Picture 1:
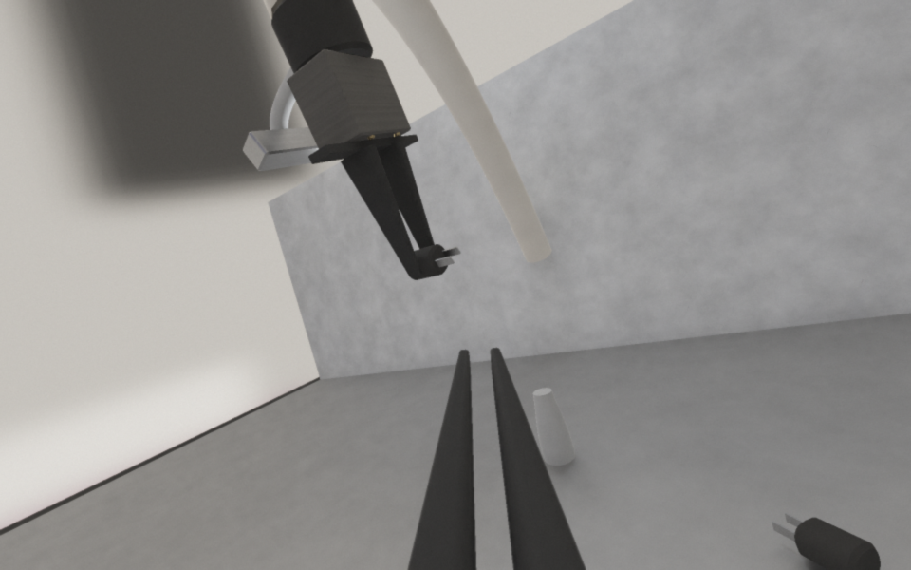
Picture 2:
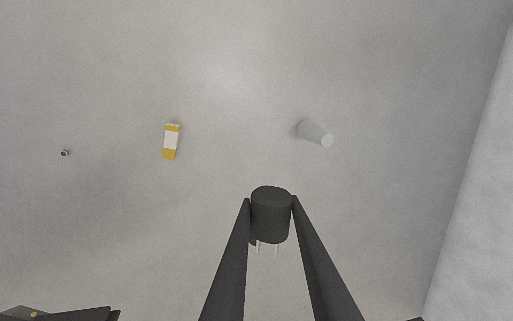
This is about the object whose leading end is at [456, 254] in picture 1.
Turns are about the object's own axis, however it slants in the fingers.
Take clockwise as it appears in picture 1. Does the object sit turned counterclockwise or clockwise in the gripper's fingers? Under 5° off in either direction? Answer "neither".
Counterclockwise
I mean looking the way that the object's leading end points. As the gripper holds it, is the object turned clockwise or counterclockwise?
Clockwise
